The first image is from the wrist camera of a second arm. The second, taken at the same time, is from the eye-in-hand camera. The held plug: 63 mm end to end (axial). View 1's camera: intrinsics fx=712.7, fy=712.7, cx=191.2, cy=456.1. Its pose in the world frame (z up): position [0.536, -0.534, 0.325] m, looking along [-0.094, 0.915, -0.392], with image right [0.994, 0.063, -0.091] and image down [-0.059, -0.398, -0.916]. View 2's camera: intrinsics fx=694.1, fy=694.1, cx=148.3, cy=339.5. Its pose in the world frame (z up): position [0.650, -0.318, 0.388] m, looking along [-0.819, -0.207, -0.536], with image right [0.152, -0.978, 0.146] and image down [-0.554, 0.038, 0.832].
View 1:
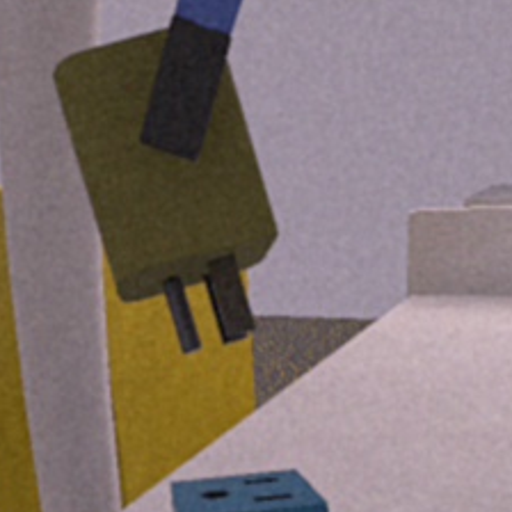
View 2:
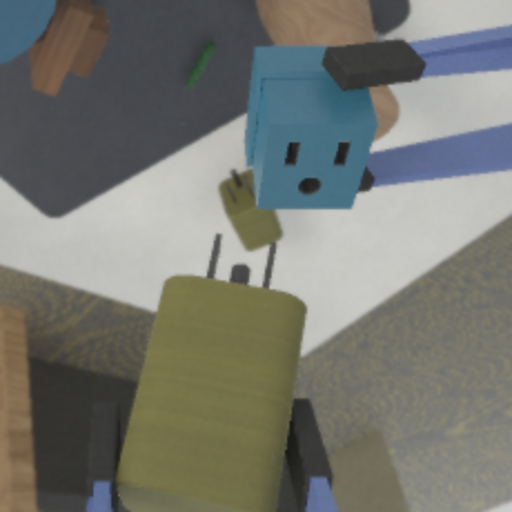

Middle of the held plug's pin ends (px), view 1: (217, 344)
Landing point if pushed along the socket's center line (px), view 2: (236, 171)
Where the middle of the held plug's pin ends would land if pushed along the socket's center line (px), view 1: (226, 467)
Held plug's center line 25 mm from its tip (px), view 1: (185, 237)
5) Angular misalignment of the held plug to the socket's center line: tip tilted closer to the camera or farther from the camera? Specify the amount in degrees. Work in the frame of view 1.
11 deg closer
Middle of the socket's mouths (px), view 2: (313, 169)
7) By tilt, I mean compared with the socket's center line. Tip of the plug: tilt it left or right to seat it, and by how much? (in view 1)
Left by 13°
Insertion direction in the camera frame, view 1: [0.08, 0.97, 0.24]
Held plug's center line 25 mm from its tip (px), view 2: (224, 349)
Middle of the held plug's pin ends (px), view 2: (243, 255)
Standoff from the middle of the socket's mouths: 29.1 mm
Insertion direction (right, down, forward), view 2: [0.01, -0.83, 0.56]
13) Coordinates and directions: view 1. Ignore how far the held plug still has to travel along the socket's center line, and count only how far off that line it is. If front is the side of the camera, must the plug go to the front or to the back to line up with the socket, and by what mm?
To the front, 19.8 mm.
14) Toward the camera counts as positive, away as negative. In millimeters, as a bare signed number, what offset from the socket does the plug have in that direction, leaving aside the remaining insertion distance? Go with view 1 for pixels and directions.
-19.8
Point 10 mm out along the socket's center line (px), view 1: (239, 444)
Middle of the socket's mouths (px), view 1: (242, 491)
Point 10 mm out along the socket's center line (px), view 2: (318, 196)
